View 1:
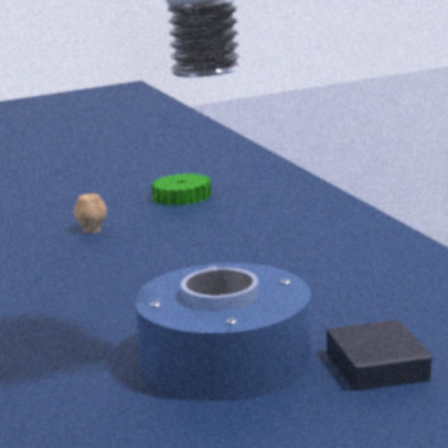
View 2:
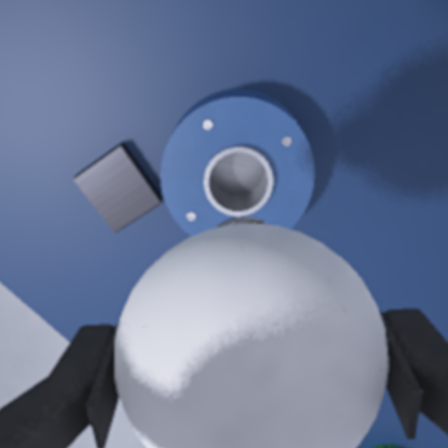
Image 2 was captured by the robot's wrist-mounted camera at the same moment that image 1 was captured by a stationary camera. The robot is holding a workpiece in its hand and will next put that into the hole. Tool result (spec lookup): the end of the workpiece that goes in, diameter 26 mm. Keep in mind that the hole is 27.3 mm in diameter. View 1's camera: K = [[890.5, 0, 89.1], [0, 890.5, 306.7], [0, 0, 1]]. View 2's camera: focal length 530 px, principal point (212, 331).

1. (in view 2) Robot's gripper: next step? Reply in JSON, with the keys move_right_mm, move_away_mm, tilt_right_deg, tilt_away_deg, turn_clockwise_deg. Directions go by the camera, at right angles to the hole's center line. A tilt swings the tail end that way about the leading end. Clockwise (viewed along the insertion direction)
{"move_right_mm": -0.7, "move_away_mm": 0.9, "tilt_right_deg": 0, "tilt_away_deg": 0, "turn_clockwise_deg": 0}

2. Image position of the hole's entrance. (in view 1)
(219, 282)

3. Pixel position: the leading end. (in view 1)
(205, 71)

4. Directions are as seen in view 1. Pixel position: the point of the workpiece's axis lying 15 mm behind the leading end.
(203, 29)

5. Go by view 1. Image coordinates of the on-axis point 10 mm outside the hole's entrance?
(218, 259)

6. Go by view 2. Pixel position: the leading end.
(243, 253)

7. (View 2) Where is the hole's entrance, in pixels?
(238, 182)

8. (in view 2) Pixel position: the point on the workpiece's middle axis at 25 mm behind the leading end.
(245, 288)

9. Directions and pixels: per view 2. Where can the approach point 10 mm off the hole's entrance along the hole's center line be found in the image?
(238, 189)

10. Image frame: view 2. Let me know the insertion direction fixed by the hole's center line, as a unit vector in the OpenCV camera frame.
[0.03, -0.52, 0.86]

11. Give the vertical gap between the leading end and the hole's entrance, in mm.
85.1

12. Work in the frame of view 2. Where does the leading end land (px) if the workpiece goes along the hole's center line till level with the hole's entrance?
(239, 180)

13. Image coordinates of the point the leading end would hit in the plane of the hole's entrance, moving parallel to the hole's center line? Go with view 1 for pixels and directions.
(217, 282)

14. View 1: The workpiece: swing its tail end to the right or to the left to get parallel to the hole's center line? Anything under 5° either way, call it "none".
none
